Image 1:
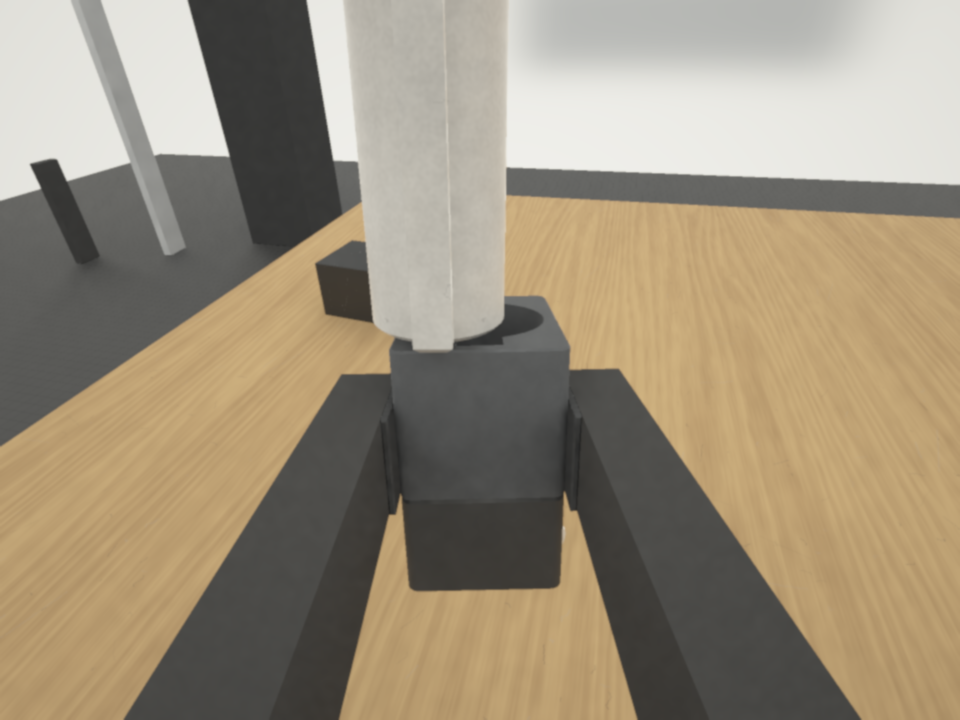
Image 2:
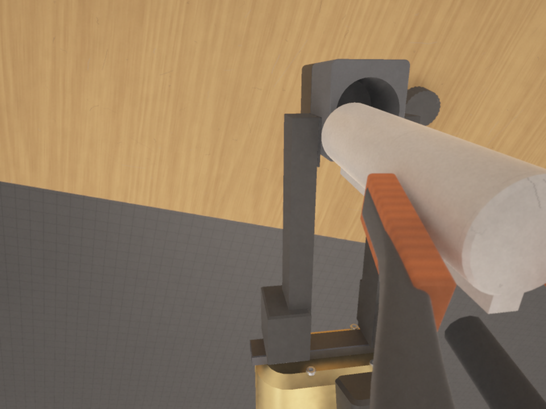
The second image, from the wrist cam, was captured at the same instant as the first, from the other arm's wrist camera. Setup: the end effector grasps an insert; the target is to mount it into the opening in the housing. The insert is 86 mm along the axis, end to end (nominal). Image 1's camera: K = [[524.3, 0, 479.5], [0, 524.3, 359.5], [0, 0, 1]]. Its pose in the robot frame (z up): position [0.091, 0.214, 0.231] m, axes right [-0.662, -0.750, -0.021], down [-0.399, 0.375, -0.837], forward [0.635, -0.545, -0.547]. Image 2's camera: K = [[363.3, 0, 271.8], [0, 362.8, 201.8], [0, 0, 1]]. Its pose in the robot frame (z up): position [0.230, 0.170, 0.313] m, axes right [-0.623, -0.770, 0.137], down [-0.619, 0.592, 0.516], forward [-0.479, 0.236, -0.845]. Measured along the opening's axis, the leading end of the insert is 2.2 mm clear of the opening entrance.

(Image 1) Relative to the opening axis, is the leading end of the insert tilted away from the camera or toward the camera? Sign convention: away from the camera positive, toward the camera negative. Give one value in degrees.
5
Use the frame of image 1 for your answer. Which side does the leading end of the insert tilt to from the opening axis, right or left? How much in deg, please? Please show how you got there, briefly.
Leading end at [439, 319]
30 mm back along its center line: [432, 144]
If it were straight, that would be at [430, 144]
The difference has a component of 2.1 px right
At about 6.16 px/mm, that's 2.1 / 6.16 = 0.3 mm
Its rear end leans asin(0.3 / 30) = 1° that way, so its leading end points left
Answer: Left, 1 degree
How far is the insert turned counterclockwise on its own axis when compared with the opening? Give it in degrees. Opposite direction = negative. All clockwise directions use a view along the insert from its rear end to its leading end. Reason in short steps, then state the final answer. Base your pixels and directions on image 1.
Across its leading end, its midline runs from [379, 320] to [498, 319]
Matched to the opening, that would run from [379, 320] to [498, 319]
So it's rolled about 0°
Answer: 0
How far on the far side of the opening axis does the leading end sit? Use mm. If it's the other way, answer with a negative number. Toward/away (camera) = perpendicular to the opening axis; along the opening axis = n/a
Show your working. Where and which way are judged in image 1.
Image 1: leading end at [439, 319], opening at [479, 318]
Image 2: leading end at [350, 133], opening at [368, 112]
Let g be the gap along the axis, d the offset away from image 1's camera, and s the offset to the right in image 1
s ≈ -7.6 mm
In image 1 it looks 0.0 mm out along the axis: 0.96 g + 0.27 d + 0.01 s = 0.0
In image 2 it looks 9.2 mm across the axis (down is positive): -0.97 d - 0.23 s = 9.2
Solving: g = 2.2 mm, d = -7.7 mm
Answer: -7.7
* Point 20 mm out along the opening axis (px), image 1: [476, 215]
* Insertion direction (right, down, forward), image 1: [0.02, 0.94, 0.35]
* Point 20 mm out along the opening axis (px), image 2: [391, 116]
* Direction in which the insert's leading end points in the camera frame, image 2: [-0.16, -0.38, 0.91]
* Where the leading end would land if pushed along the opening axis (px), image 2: [348, 133]
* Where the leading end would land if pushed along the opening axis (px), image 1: [439, 331]
